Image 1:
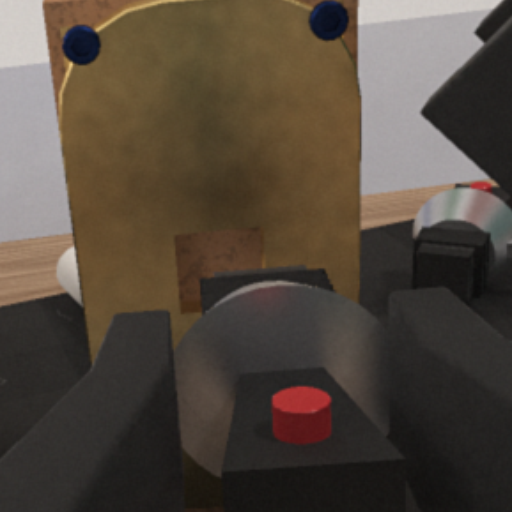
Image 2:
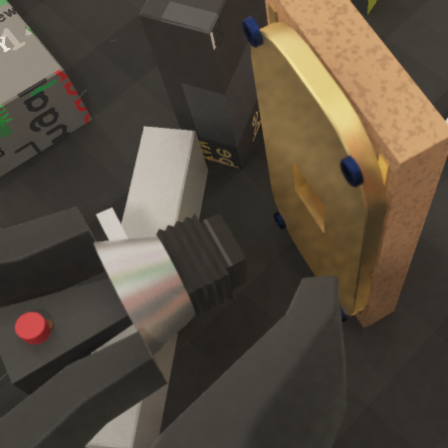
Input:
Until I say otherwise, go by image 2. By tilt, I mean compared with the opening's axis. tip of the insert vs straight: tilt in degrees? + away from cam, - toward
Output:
+4°
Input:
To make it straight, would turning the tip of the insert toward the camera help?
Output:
Yes
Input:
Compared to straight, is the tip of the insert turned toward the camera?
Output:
No
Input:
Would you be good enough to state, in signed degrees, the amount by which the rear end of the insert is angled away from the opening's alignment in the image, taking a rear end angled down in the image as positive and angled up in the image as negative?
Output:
-3°
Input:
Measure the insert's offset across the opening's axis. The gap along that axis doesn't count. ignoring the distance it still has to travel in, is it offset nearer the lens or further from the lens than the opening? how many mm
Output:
nearer the lens, 5 mm
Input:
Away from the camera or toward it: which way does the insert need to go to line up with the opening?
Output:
away
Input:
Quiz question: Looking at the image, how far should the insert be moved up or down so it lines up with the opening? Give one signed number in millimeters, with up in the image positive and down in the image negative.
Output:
+2 mm
